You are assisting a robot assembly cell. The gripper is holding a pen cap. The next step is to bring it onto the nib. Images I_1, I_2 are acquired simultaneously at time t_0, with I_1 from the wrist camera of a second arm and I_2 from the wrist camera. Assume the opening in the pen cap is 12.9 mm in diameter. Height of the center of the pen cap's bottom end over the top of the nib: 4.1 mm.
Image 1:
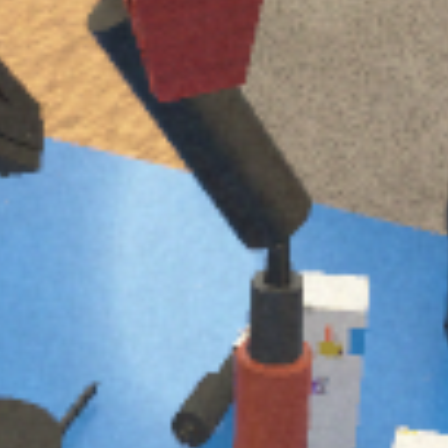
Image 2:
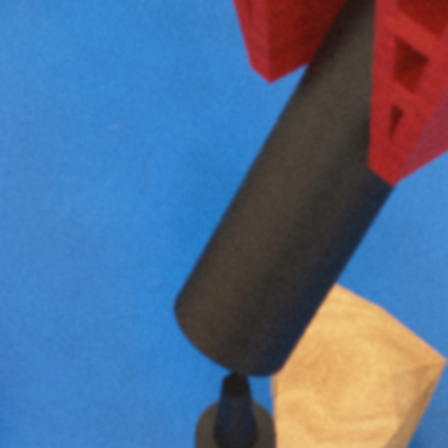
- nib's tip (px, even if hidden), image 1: (279, 230)
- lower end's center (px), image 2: (229, 332)
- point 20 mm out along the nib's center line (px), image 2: (236, 280)
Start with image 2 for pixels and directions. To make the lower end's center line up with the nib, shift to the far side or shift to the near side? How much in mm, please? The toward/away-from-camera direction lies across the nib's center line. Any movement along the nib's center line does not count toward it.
4.5 mm to the near side
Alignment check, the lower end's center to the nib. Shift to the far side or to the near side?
near side
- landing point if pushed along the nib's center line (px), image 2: (229, 351)
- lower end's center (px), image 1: (276, 221)
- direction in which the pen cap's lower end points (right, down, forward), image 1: [0.54, 0.60, 0.59]
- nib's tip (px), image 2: (235, 384)
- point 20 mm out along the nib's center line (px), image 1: (284, 130)
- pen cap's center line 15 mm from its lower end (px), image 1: (236, 162)
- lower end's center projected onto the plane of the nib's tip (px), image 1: (276, 241)
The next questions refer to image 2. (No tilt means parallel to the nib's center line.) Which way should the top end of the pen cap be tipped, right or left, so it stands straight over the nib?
It should be tipped left.
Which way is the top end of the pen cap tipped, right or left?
It's tipped right.
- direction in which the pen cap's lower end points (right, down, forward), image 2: [-0.45, 0.84, 0.31]
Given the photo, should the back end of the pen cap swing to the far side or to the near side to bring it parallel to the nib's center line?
near side
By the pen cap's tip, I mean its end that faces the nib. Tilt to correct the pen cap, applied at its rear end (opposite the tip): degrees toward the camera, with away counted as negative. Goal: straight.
20°
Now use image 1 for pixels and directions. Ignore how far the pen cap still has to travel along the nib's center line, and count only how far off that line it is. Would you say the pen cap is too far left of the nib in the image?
Yes
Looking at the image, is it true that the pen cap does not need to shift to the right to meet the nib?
No
